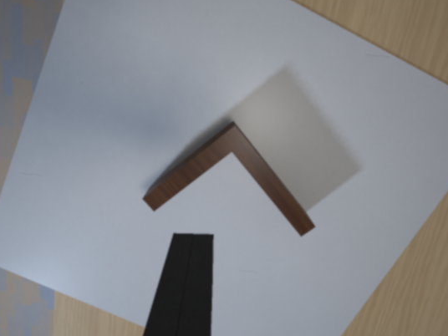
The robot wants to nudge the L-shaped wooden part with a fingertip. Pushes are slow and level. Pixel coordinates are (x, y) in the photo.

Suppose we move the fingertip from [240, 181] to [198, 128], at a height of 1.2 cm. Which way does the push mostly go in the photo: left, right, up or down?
up

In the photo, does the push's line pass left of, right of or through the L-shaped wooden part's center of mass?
Through it

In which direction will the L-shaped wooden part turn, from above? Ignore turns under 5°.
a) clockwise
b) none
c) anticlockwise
b
